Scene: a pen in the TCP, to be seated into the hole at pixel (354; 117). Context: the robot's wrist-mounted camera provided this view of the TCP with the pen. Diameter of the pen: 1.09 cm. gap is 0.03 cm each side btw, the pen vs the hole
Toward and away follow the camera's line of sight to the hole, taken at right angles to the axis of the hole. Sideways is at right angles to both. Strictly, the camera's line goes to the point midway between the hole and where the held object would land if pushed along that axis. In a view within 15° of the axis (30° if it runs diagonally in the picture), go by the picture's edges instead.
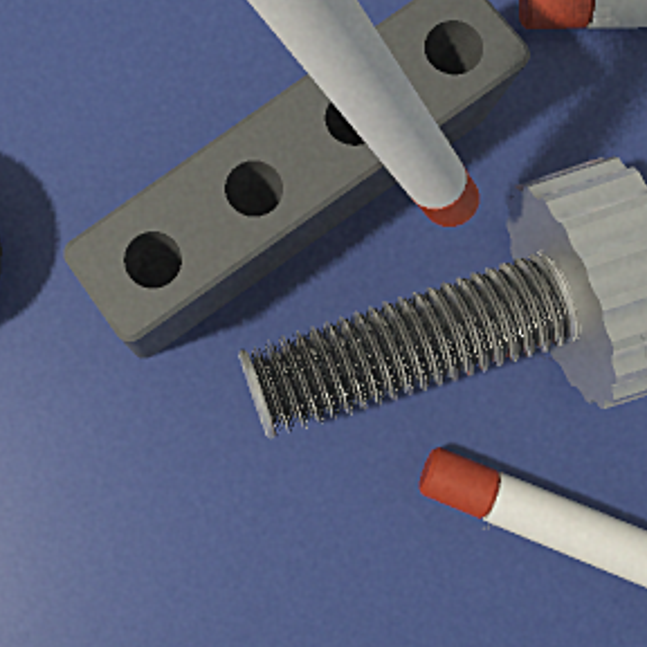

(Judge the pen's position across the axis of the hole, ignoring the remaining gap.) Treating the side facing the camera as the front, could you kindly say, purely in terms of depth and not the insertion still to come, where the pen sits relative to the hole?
In front of it

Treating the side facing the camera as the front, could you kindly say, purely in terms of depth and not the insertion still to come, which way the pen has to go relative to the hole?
Toward the back

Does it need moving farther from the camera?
Yes.

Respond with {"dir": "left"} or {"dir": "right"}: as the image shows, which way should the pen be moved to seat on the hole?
{"dir": "left"}

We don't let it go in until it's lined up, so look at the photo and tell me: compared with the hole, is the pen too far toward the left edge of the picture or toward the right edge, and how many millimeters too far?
Toward the right edge, 24 mm

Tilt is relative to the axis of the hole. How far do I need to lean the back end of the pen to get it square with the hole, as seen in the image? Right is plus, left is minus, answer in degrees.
20°

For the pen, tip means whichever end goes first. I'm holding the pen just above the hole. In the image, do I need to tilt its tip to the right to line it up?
No

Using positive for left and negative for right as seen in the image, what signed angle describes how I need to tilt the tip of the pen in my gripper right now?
20°
